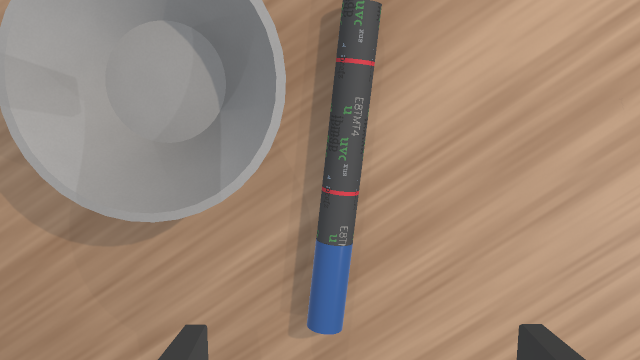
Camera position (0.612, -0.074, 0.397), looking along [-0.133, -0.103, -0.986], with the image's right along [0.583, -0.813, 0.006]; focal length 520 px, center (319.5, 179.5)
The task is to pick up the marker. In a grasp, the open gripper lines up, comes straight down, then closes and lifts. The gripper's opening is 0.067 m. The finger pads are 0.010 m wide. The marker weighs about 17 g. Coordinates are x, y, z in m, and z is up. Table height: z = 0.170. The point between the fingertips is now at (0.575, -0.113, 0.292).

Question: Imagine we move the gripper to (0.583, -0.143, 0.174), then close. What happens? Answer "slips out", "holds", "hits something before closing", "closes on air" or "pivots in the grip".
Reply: hits something before closing

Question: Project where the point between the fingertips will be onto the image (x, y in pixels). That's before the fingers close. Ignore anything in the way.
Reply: (404, 237)

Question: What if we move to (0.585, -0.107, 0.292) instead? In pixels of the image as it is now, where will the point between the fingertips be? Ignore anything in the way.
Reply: (368, 291)

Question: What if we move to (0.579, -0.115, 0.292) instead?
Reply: (381, 335)

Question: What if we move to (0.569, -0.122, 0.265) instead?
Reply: (368, 329)

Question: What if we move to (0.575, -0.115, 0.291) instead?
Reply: (370, 344)

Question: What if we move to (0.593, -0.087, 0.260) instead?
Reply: (314, 178)

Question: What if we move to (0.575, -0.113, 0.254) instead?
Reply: (351, 279)
